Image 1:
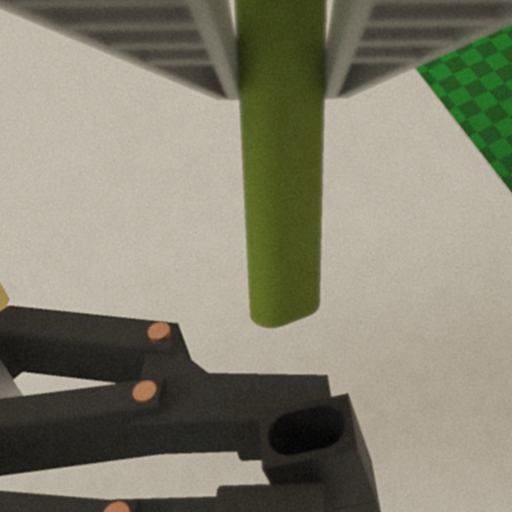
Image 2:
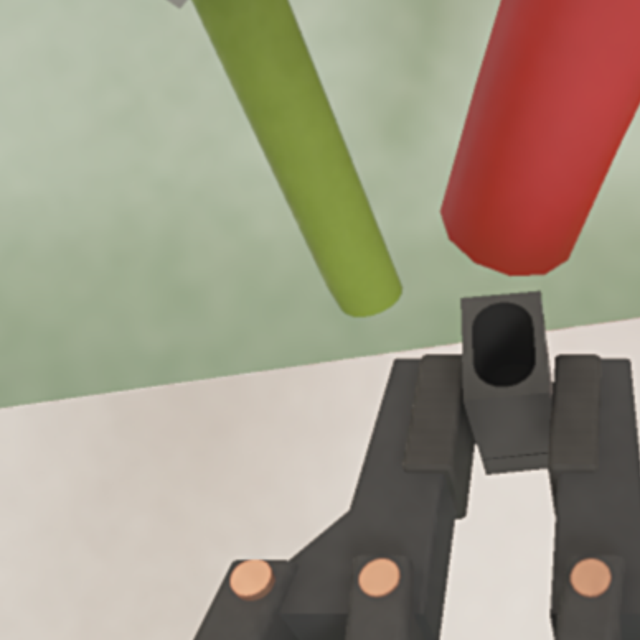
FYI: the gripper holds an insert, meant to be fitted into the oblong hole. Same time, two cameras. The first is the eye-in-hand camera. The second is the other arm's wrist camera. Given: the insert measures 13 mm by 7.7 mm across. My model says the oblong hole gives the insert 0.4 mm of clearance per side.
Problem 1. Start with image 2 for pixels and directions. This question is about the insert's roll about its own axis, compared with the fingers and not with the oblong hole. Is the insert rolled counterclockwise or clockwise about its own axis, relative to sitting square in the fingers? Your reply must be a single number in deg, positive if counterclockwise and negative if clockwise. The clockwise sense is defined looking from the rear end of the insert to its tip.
28
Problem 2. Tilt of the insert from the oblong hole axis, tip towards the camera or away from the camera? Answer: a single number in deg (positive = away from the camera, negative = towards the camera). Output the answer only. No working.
-16
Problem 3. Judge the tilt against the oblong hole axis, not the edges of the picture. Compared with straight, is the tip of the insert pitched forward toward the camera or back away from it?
The tip is pitched forward toward the camera.
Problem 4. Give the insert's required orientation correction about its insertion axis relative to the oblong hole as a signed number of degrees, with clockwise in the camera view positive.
26°
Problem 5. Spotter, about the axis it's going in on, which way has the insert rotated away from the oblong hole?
Counterclockwise
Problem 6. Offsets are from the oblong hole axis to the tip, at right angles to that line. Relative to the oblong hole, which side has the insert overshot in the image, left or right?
Left
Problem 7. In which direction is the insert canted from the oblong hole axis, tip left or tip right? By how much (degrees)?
Right, 3 degrees
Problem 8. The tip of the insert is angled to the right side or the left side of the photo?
It is angled to the right side.
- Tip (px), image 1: x=285, y=308
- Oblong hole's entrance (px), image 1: x=306, y=429
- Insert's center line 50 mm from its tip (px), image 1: x=281, y=29
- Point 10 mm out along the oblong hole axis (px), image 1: x=291, y=396
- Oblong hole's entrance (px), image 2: x=503, y=343
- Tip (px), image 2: x=363, y=284
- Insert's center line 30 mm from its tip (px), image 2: x=263, y=53
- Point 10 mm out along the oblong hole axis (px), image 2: x=495, y=301
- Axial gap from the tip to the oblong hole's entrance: 14.3 mm
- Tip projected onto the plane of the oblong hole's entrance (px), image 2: x=388, y=347
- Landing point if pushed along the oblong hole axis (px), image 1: x=304, y=357
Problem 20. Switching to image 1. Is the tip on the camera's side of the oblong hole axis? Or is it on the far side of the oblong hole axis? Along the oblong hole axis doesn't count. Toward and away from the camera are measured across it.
Far side
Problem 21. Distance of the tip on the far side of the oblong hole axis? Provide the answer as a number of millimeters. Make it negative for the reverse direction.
14.6
